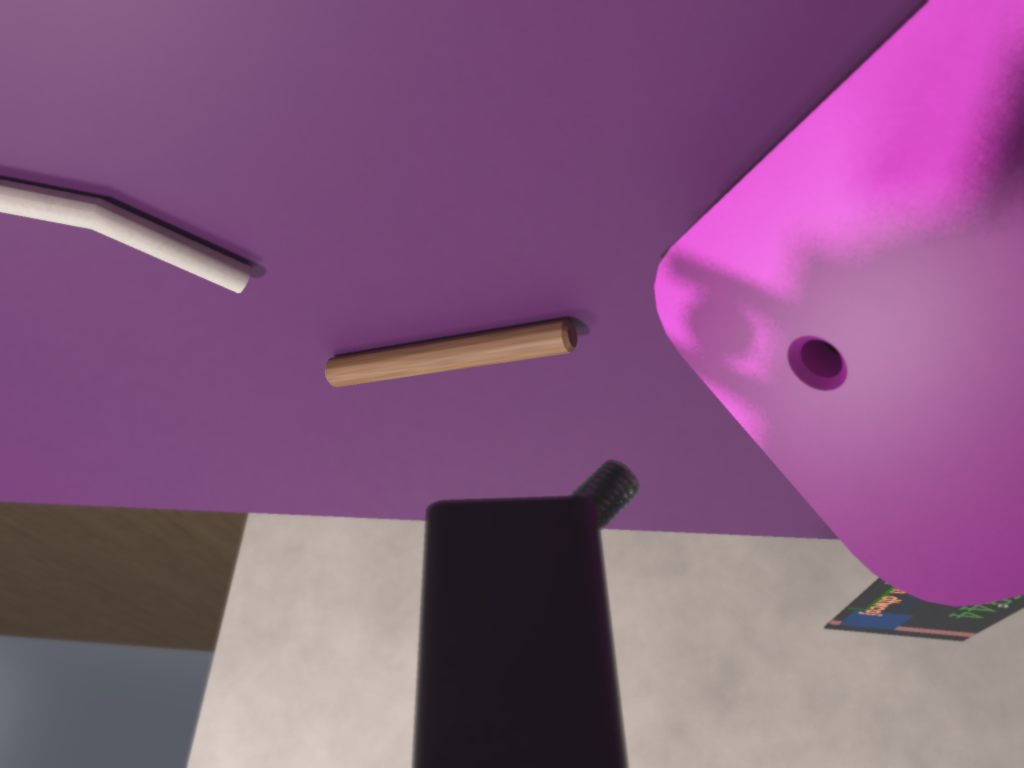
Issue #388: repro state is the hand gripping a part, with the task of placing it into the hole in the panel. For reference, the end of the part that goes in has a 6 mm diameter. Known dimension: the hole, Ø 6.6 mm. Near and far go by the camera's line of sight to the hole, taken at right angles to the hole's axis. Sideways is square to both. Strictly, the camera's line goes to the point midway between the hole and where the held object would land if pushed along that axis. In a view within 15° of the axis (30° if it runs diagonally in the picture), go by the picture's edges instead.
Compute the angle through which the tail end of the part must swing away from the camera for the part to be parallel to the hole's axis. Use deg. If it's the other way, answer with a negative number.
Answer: -3
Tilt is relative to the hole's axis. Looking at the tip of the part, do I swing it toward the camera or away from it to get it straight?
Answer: Away
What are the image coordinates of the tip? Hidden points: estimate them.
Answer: (622, 477)
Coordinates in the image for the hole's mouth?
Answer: (816, 363)
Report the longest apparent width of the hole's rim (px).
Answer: 46 px
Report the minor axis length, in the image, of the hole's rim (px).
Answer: 33 px
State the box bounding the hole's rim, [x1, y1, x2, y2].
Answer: [796, 344, 837, 382]
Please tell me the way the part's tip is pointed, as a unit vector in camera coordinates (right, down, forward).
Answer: [0.67, -0.55, 0.50]
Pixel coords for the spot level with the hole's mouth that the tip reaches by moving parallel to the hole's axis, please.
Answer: (768, 335)
